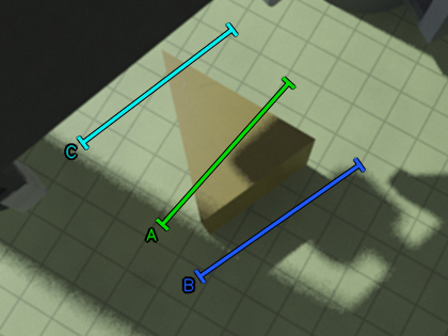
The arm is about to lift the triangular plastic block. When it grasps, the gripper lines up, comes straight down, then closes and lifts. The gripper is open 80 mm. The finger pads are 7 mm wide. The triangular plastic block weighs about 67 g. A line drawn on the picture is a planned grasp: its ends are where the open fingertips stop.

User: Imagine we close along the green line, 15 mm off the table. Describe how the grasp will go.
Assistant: It's held firmly, and lifts cleanly.
